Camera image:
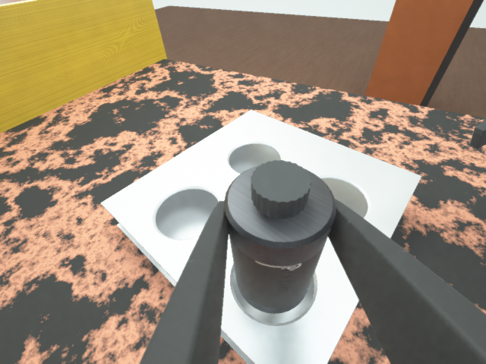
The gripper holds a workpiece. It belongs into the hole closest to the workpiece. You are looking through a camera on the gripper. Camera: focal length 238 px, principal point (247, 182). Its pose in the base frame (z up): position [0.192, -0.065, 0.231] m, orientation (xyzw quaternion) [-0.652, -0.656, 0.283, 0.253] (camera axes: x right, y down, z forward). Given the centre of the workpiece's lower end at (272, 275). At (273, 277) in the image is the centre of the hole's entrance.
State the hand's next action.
It's lined up and straight, so slide it straight in.
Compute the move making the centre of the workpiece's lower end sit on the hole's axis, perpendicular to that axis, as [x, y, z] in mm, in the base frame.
[-0.9, 1.0, 0.0]
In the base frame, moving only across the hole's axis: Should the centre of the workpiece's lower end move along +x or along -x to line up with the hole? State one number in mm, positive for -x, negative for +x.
+0.9
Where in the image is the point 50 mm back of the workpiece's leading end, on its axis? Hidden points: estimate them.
(275, 241)
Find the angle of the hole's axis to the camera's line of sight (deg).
23°
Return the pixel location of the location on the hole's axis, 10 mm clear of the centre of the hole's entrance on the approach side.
(273, 271)
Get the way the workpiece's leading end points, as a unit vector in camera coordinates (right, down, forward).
[0.04, 0.70, 0.71]
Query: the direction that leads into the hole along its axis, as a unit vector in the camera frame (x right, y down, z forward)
[0.04, 0.70, 0.71]
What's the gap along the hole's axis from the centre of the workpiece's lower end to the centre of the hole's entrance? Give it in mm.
5.2 mm
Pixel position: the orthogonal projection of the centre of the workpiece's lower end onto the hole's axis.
(273, 274)
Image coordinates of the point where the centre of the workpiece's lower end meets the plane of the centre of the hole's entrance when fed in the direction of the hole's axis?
(271, 278)
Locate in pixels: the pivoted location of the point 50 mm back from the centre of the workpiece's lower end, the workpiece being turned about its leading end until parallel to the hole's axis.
(275, 241)
